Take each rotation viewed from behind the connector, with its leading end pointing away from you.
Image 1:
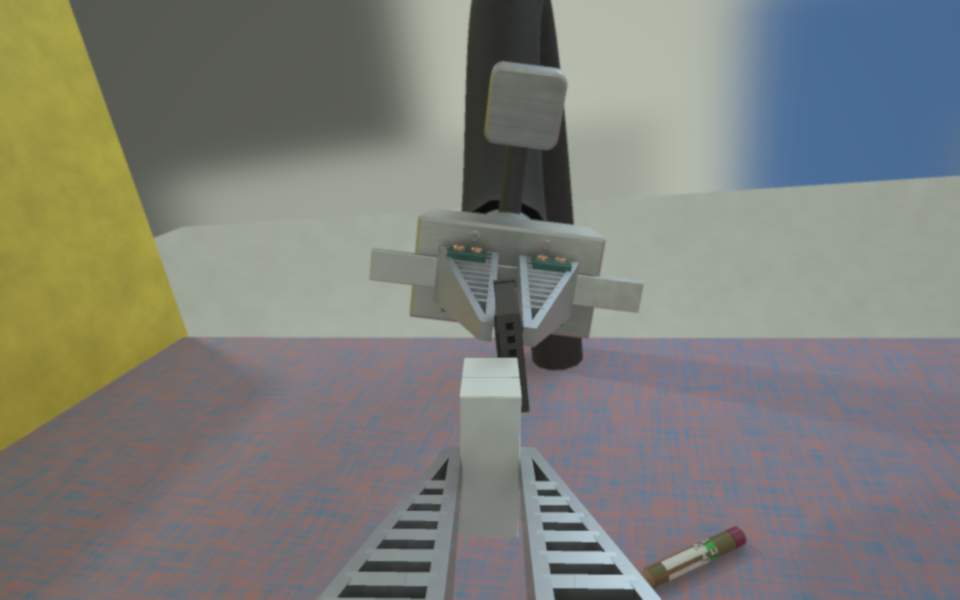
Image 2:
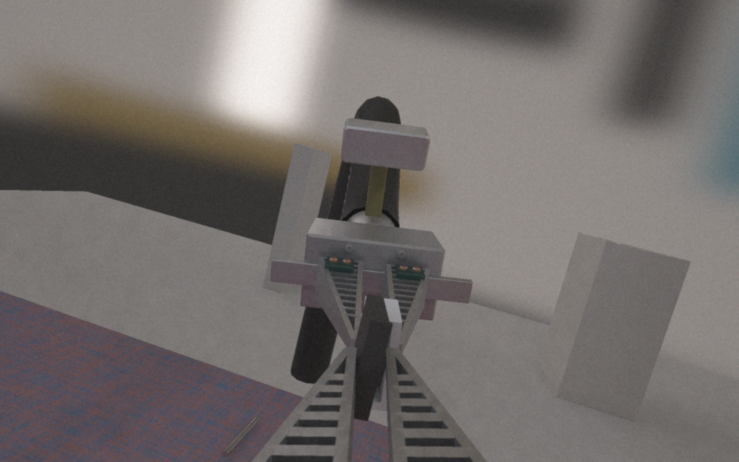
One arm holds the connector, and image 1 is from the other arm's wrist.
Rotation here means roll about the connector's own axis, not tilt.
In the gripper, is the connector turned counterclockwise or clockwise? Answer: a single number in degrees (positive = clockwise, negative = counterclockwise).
13
